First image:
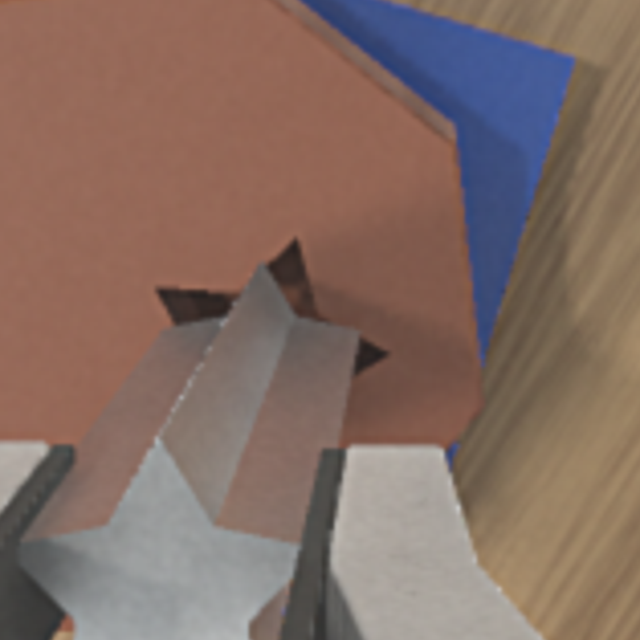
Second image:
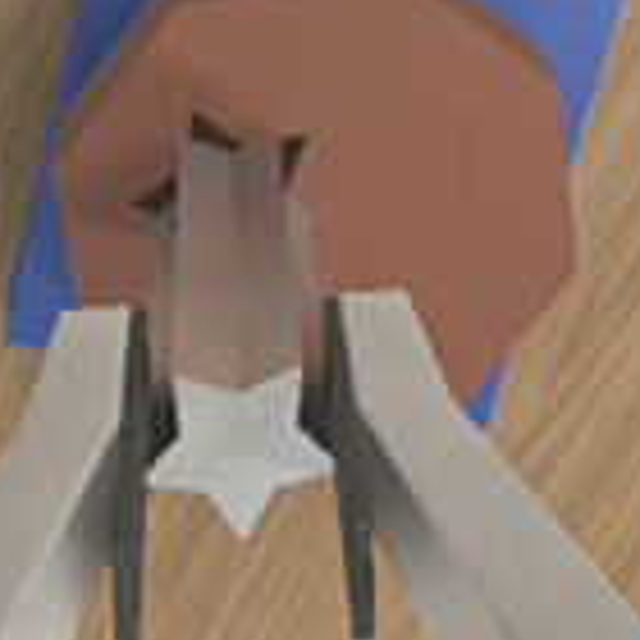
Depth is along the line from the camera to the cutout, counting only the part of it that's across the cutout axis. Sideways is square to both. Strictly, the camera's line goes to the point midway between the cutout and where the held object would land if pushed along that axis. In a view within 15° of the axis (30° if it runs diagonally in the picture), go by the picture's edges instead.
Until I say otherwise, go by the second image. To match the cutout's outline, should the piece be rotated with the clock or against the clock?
with
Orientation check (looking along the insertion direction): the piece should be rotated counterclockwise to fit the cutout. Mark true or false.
False
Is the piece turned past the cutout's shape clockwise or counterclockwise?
counterclockwise
